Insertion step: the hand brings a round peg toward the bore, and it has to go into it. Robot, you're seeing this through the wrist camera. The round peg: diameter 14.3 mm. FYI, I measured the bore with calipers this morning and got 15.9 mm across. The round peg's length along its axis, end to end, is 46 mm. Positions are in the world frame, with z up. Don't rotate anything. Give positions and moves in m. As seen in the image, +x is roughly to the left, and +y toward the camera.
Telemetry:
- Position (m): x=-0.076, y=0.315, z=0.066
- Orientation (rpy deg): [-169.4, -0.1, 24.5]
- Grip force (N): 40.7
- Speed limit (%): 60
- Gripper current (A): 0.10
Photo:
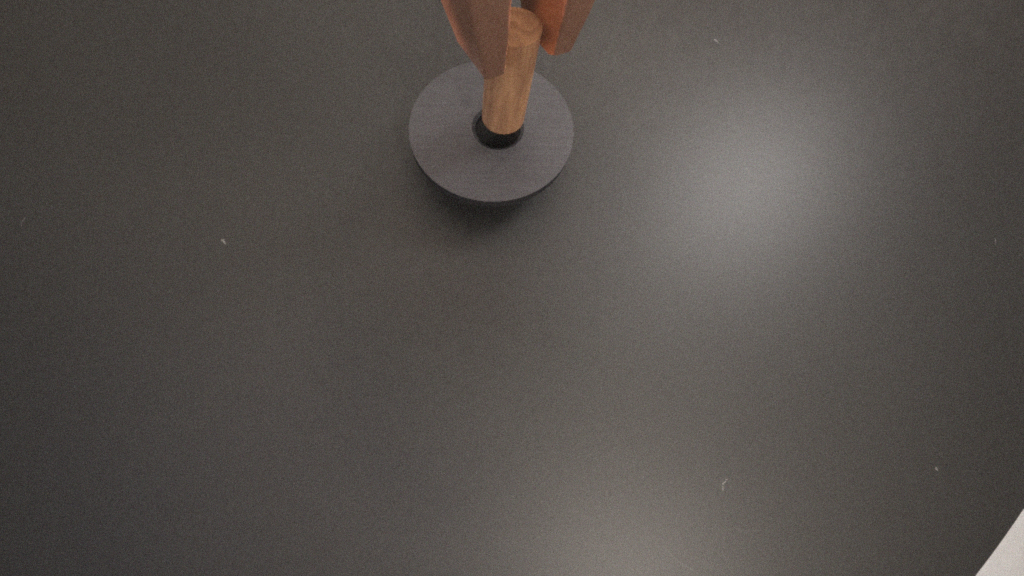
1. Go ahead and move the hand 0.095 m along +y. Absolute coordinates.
x=-0.076, y=0.410, z=0.066
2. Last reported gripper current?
0.10 A
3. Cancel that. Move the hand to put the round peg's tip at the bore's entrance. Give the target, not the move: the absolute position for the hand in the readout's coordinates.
x=-0.075, y=0.316, z=0.060
